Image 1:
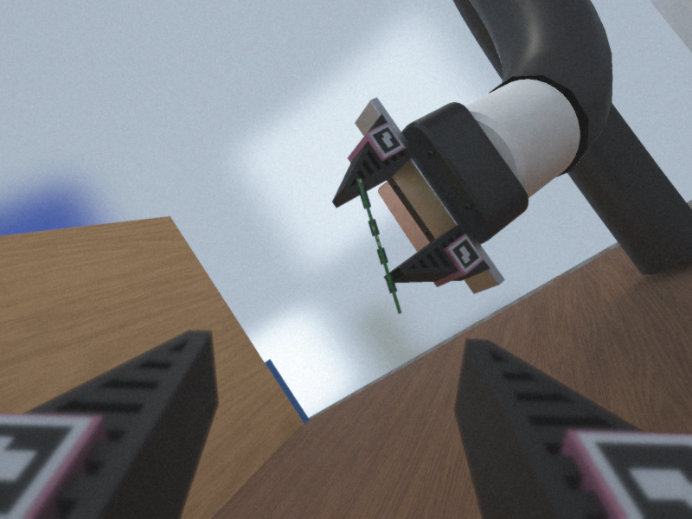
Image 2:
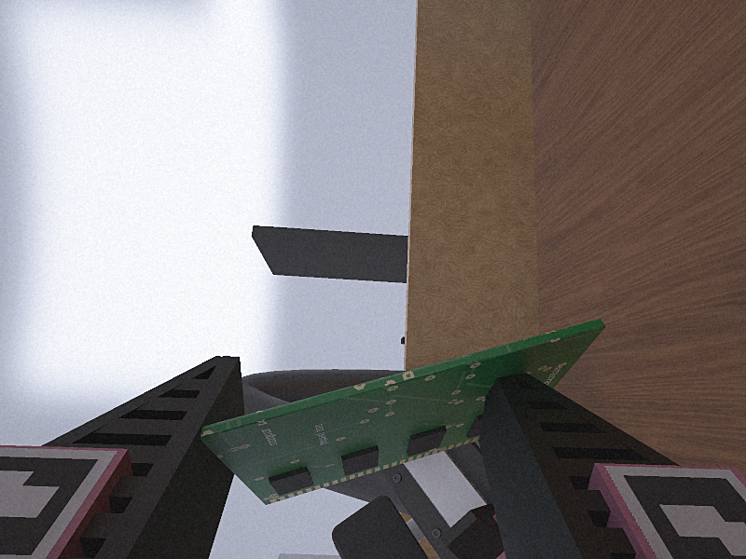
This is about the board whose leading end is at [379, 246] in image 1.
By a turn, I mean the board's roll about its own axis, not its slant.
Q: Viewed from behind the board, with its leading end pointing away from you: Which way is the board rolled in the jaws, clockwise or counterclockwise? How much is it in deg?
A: 18 degrees counterclockwise
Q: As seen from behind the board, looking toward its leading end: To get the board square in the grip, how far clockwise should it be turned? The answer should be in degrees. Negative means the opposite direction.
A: 18
